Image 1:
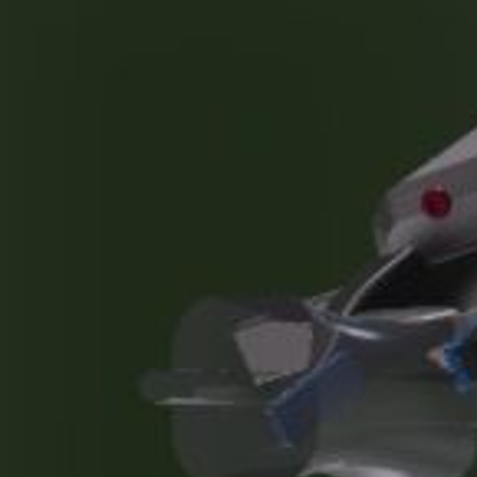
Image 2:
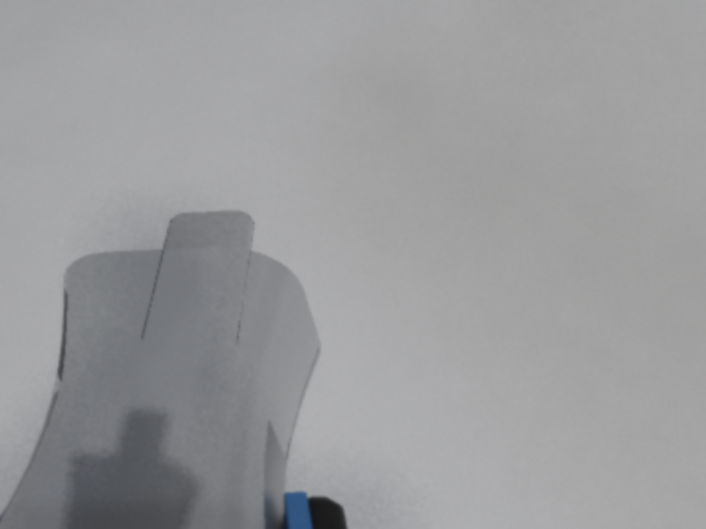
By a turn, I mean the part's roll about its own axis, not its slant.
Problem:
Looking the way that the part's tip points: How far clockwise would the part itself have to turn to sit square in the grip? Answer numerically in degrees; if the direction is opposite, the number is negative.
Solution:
15
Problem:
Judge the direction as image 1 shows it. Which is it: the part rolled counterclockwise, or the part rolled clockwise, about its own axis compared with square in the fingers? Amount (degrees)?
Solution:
15 degrees clockwise
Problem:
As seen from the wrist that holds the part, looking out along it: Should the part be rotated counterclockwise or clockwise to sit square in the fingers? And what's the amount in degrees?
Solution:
15 degrees clockwise
